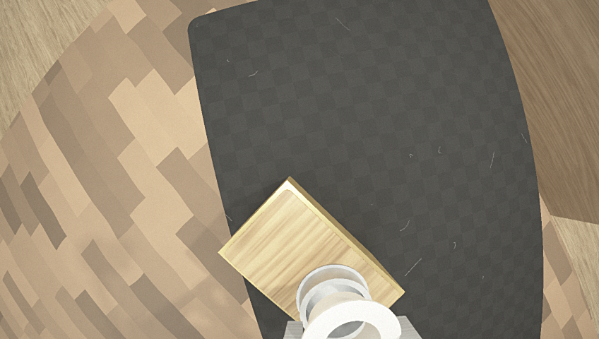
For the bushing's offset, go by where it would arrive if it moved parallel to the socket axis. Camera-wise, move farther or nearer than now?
Farther
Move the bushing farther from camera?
Yes
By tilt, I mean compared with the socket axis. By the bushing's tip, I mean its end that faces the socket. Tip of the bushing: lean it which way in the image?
Right
